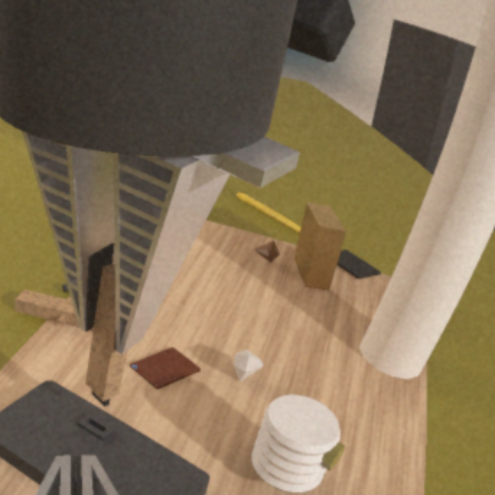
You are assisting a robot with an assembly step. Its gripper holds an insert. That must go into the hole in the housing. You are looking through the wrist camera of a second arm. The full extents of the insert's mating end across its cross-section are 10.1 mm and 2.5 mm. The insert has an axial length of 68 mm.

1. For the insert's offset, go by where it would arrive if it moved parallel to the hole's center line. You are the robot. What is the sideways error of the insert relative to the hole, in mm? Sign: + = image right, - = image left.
+1.2 mm
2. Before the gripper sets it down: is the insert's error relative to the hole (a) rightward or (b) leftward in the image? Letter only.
a
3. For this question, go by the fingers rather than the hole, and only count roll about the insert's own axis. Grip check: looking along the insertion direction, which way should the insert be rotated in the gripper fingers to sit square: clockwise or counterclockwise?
Counterclockwise
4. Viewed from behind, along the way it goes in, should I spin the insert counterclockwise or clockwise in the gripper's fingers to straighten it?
counterclockwise
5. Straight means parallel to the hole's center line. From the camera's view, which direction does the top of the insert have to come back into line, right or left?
Left
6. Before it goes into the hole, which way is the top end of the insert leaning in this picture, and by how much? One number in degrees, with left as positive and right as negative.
-5°
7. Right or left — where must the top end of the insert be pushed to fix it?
It must be pushed to the left.
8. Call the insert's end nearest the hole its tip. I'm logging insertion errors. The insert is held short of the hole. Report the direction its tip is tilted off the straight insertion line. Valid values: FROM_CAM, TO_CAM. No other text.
FROM_CAM
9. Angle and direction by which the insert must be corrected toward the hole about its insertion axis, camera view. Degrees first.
12° counterclockwise
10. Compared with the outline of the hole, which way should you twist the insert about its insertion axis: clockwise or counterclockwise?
Twist it counterclockwise.
